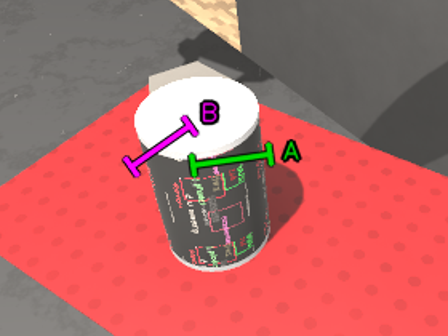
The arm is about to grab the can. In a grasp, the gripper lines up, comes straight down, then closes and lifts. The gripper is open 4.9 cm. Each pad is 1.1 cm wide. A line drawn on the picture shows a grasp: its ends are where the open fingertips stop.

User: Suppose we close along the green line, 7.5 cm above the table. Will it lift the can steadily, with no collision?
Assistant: No.
